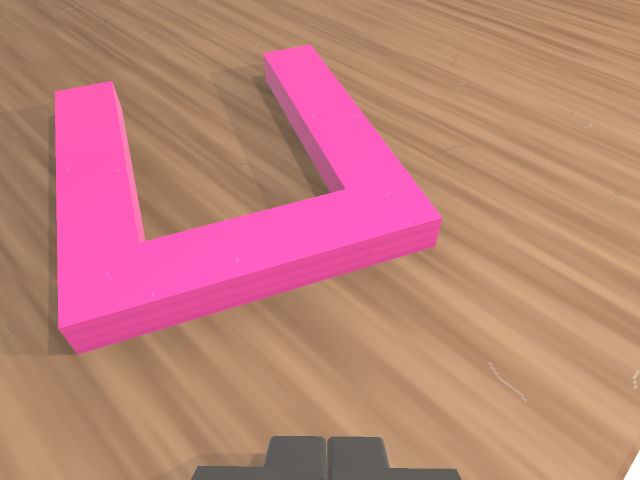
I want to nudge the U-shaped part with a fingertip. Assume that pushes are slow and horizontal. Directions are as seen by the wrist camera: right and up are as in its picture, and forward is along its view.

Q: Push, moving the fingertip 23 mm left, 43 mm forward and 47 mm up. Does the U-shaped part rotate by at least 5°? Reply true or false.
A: false

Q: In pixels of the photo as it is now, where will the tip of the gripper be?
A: (251, 249)

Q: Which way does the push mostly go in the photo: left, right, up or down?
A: up

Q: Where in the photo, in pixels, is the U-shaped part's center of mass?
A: (230, 177)

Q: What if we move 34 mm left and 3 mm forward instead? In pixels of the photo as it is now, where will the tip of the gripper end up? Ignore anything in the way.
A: (185, 450)

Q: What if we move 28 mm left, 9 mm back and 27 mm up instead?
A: (196, 345)

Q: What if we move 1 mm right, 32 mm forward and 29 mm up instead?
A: (327, 310)
